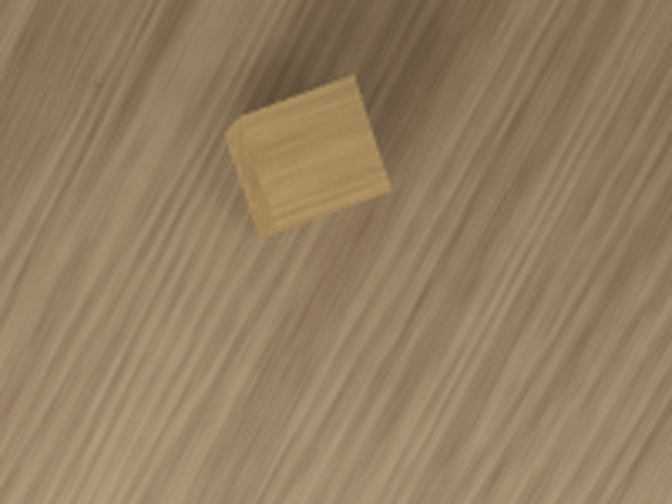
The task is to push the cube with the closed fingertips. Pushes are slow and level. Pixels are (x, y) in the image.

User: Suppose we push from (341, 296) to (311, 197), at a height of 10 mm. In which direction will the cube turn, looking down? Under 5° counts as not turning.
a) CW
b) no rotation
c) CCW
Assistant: b
